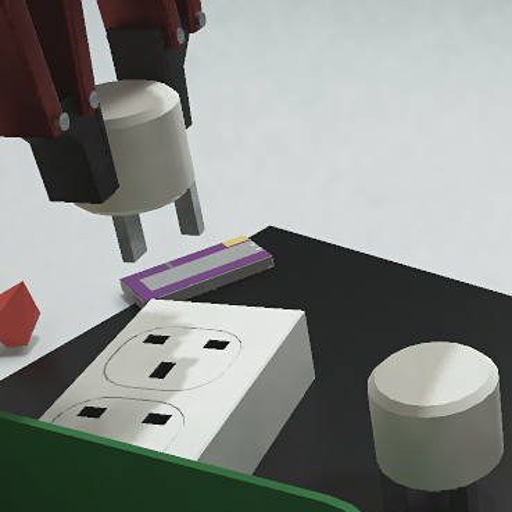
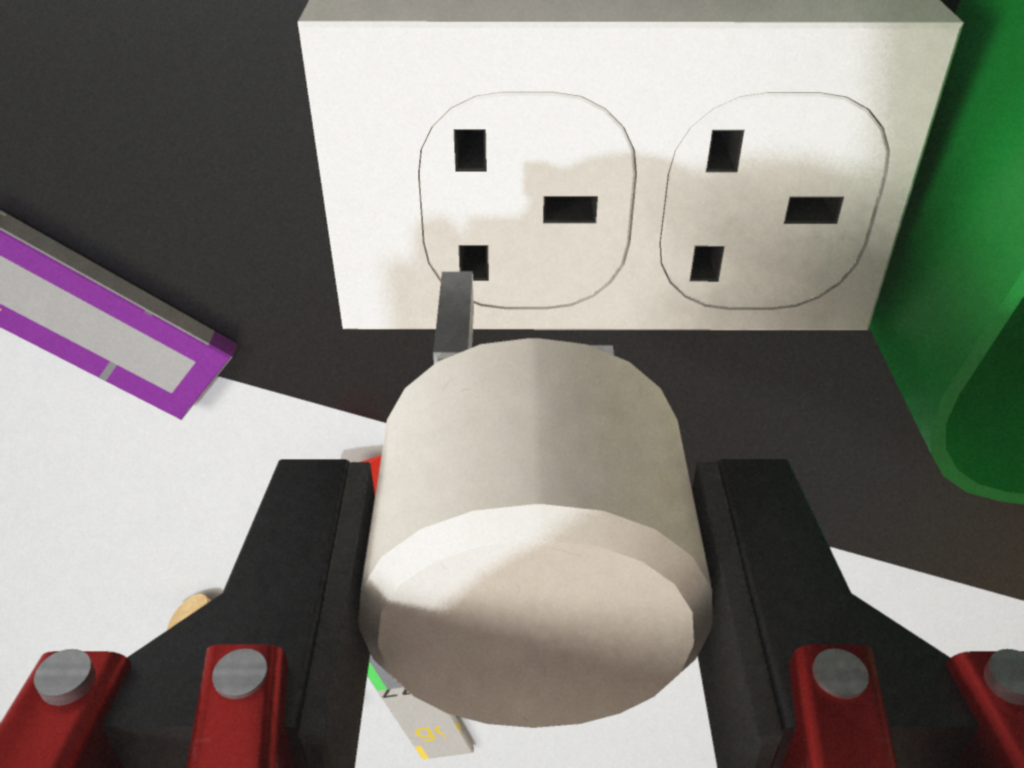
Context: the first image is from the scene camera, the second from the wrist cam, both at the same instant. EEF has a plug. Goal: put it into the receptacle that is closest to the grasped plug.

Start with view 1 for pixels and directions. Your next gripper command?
It's lined up and straight, so guide it straight in.
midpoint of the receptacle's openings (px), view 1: [173, 357]
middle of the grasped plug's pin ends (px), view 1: [147, 245]
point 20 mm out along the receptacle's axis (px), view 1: [160, 303]
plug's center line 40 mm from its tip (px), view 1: [118, 122]
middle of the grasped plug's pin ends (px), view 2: [529, 354]
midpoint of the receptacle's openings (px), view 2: [526, 209]
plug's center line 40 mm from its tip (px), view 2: [534, 587]
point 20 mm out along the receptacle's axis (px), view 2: [527, 273]
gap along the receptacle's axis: 41 mm
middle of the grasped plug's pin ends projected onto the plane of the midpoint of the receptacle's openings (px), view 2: [526, 209]
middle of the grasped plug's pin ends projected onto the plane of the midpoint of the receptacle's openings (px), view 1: [173, 357]
